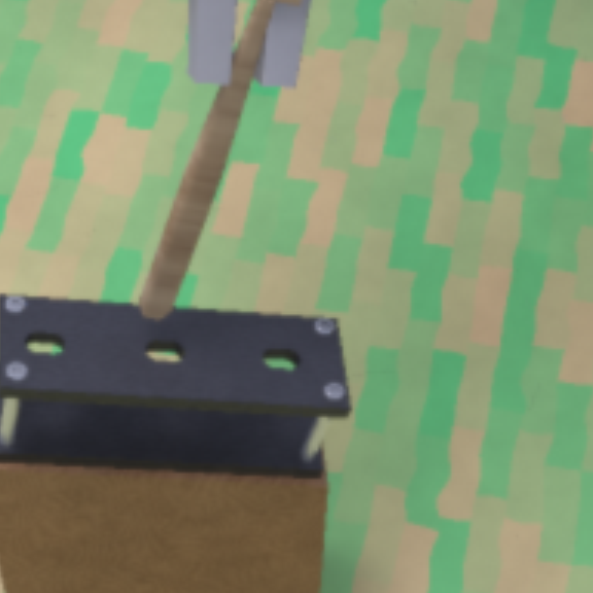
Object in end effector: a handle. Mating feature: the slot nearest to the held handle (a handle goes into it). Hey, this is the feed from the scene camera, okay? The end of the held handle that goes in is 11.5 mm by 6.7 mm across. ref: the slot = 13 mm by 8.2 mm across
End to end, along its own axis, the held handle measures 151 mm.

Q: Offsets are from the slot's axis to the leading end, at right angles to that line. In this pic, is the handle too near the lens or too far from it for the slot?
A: Too far
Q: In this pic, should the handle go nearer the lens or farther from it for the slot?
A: Nearer
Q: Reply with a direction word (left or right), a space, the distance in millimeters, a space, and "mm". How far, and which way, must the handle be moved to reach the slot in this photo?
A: right 7.2 mm
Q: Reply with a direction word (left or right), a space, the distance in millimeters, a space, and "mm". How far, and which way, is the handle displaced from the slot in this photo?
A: left 7.2 mm
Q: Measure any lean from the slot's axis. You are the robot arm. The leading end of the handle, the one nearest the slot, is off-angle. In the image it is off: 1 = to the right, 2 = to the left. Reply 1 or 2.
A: 2
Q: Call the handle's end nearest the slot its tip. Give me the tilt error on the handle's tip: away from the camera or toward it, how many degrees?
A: Toward the camera, 11°
